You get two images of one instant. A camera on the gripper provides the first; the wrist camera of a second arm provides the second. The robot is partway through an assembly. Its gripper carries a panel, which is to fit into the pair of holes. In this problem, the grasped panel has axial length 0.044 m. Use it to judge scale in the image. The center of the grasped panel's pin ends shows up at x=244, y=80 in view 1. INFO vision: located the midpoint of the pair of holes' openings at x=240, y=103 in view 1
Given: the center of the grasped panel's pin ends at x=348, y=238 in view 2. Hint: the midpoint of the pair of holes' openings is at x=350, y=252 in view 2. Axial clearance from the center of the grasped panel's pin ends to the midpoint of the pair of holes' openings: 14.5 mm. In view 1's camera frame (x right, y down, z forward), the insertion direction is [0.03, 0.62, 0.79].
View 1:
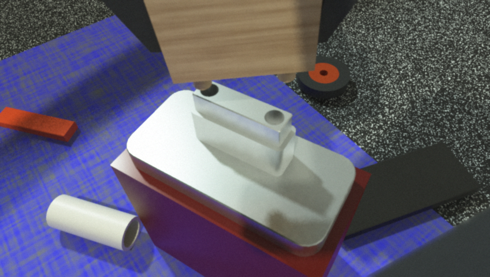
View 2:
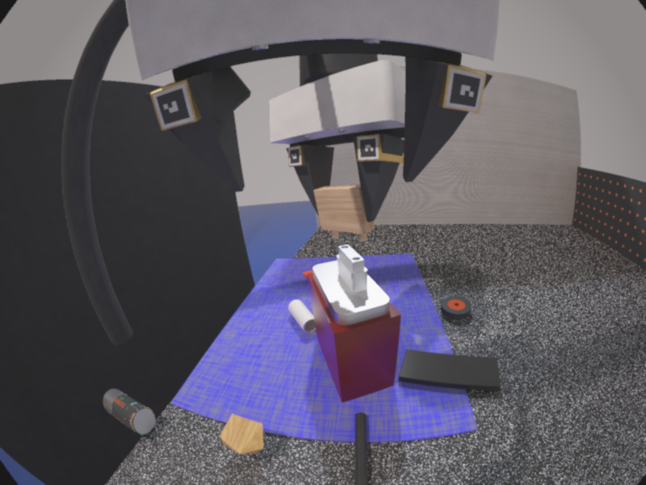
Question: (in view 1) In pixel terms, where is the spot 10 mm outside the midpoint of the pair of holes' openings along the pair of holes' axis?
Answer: x=239, y=84
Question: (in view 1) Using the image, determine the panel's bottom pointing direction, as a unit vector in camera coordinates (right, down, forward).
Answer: [0.08, 0.54, 0.84]
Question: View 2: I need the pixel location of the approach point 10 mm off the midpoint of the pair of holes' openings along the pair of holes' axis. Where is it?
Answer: x=349, y=241
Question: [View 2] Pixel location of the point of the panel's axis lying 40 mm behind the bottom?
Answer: x=340, y=192
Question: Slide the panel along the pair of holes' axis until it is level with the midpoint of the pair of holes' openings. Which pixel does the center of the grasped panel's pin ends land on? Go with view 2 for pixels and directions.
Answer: x=350, y=254
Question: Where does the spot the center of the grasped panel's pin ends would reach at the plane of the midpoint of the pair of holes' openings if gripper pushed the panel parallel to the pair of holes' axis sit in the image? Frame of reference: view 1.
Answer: x=245, y=108
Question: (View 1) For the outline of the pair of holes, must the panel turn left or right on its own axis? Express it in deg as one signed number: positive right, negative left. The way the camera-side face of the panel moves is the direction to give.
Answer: -34
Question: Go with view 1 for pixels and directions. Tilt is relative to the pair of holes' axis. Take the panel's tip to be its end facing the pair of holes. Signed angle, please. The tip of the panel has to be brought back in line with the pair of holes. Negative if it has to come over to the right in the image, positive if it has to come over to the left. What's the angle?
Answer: 3°
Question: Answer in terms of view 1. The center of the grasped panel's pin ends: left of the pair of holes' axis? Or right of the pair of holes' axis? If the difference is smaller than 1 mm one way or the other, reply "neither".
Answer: Right
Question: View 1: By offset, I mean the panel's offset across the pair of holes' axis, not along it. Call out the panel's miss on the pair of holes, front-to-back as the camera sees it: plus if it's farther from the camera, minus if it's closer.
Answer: -2.8 mm
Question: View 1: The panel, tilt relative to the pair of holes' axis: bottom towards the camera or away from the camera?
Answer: Away
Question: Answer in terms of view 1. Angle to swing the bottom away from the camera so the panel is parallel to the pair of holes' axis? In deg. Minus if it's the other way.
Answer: -5
